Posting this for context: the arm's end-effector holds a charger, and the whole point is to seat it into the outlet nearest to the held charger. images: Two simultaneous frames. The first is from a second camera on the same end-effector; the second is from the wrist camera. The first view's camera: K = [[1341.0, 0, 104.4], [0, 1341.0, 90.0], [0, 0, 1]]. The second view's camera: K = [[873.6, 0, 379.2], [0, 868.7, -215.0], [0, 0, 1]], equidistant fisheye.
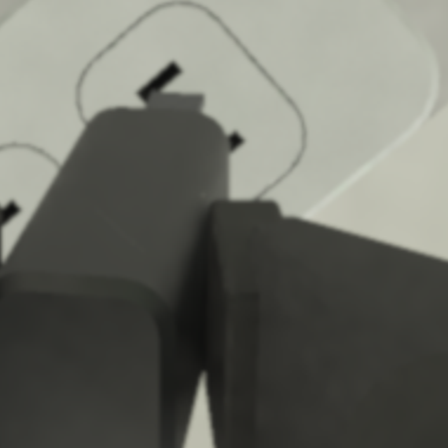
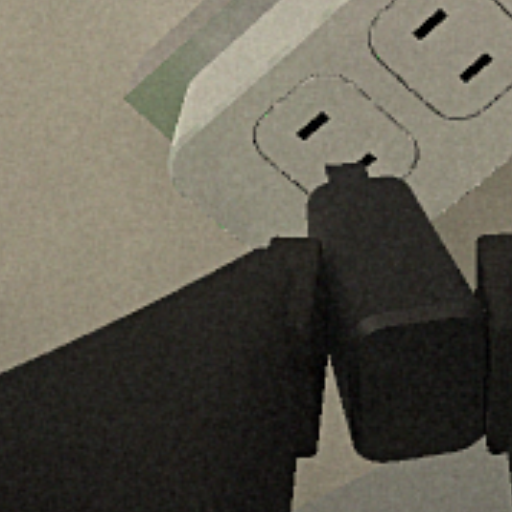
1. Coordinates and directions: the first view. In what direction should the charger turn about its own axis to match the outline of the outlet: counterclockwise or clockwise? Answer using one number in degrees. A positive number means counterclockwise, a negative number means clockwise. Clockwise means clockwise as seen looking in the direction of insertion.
42
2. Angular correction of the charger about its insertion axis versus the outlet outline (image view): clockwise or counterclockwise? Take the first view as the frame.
counterclockwise
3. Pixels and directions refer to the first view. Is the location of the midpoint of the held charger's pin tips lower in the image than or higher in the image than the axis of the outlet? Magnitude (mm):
0 mm
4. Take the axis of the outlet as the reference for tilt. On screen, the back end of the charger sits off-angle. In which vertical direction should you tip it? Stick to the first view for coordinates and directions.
Up
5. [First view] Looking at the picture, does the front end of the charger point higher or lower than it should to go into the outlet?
higher
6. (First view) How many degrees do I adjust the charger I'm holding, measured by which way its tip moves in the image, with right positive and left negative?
-6°
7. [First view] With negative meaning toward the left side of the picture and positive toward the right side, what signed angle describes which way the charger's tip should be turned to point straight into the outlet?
-6°
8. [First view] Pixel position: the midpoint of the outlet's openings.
(190,117)
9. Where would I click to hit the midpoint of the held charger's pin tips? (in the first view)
(179,146)
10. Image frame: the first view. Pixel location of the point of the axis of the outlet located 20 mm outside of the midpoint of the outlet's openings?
(184,150)
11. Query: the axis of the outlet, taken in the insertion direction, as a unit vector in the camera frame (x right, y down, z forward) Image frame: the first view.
[0.10, -0.18, 0.98]
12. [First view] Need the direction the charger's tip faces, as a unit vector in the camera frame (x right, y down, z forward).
[0.20, -0.33, 0.92]
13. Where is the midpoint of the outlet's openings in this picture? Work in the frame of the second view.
(336,146)
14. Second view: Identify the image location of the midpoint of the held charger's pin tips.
(345,200)
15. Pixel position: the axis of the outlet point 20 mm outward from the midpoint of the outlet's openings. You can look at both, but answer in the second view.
(341,203)
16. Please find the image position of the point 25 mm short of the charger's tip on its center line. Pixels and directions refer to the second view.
(371,266)
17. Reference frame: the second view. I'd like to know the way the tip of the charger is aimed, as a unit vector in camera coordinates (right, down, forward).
[-0.18, 0.06, 0.98]
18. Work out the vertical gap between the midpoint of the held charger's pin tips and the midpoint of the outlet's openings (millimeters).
19
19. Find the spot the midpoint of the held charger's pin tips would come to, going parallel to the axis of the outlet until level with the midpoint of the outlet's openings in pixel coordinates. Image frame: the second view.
(340,147)
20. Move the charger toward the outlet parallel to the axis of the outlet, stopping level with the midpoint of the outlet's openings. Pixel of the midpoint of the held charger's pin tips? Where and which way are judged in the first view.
(185,115)
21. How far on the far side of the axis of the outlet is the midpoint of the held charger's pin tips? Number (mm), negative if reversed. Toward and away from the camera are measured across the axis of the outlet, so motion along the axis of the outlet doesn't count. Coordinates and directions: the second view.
0
